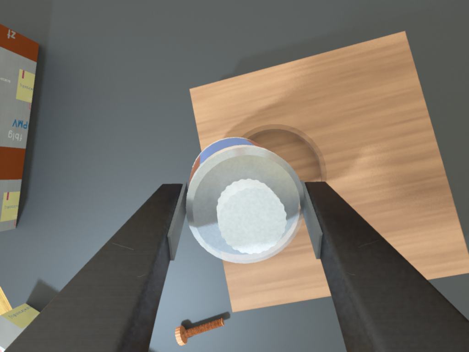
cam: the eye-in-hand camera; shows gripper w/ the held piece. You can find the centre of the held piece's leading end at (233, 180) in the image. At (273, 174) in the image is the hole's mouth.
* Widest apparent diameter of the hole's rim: 96 px
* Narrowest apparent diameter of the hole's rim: 94 px
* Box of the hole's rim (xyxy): [227, 128, 322, 222]
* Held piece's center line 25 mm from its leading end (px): (240, 193)
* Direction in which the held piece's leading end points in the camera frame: [-0.09, -0.18, 0.98]
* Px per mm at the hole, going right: 2.4
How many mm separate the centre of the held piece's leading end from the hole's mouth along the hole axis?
Hard to tell from nearly end-on: roughly 0 to 11 mm. A side view would help.
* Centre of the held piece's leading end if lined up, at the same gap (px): (272, 173)
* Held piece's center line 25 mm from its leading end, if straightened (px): (220, 173)
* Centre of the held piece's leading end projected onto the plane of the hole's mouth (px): (236, 181)
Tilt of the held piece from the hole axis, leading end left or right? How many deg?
15 deg left
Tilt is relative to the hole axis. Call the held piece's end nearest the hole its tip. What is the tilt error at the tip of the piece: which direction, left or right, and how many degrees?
Left, 15°
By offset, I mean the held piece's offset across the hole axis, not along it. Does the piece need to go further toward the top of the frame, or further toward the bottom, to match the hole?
Further toward the top
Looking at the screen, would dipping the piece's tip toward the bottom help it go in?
Yes
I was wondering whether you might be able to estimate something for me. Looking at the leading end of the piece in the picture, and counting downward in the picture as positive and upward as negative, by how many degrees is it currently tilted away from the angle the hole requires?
-16°
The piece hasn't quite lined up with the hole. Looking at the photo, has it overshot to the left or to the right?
It has overshot to the left.
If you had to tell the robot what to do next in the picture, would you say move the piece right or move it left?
I'd say move it right.
